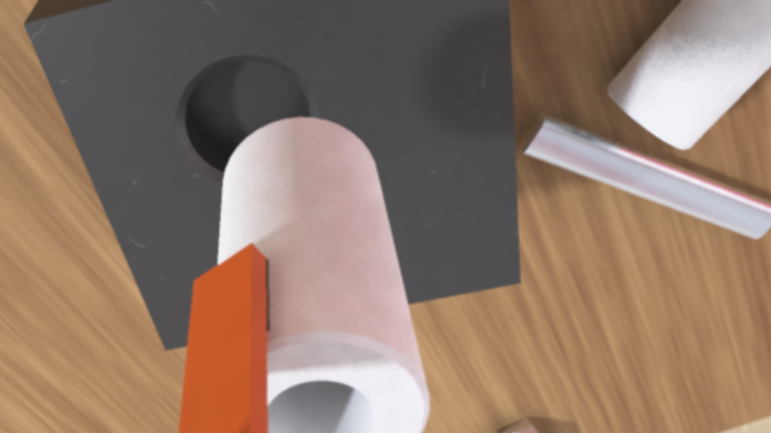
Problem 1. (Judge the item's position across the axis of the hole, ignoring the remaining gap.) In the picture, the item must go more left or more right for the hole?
More left

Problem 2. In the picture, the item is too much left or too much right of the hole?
Too much right

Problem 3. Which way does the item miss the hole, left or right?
right

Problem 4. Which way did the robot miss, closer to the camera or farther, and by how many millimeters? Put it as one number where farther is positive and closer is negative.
-6.5 mm

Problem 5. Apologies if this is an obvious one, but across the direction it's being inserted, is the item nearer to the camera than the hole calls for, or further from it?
nearer

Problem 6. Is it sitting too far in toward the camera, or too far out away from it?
Too far in toward the camera
